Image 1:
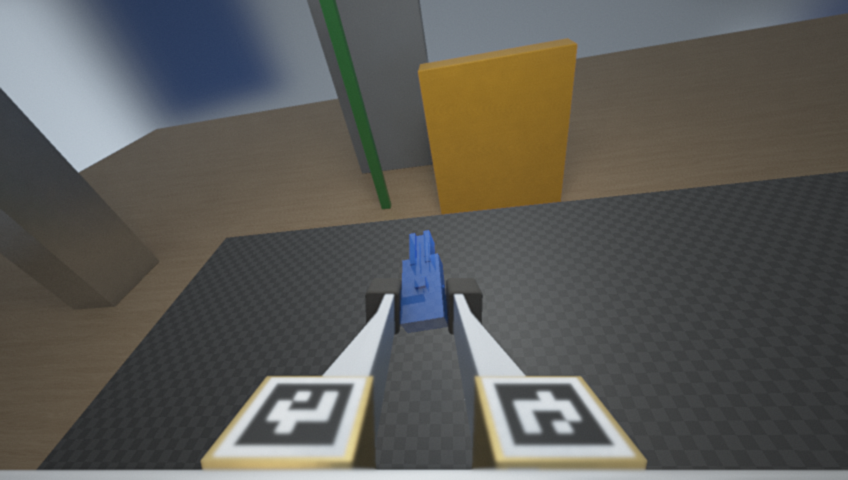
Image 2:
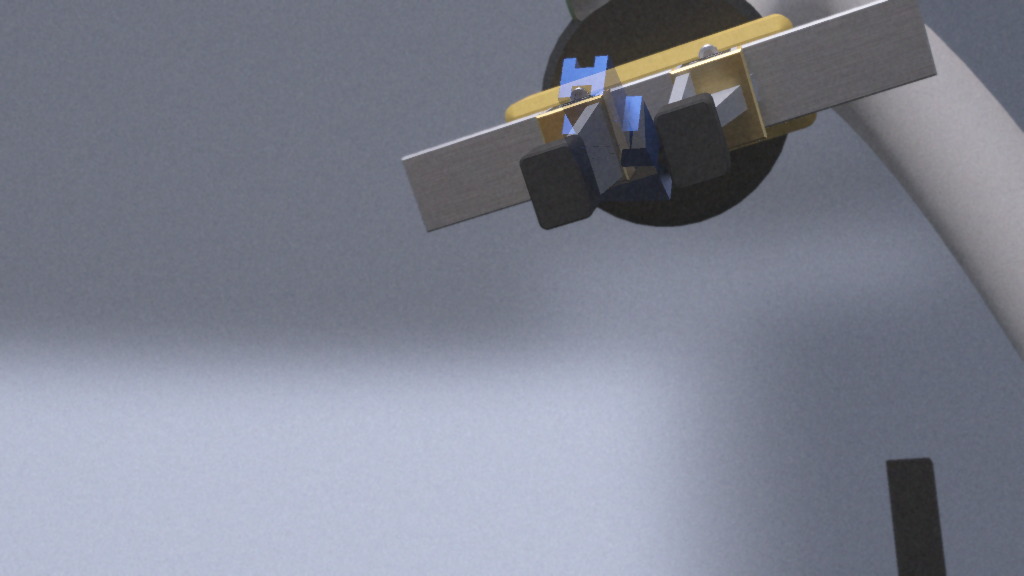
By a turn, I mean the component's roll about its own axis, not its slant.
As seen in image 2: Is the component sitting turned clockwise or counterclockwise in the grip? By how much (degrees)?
16.4° clockwise
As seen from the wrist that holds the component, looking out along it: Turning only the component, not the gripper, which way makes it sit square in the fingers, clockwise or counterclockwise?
clockwise
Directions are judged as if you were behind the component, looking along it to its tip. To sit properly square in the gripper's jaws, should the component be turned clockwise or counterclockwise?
clockwise
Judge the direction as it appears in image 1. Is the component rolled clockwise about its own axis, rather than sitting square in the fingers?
no
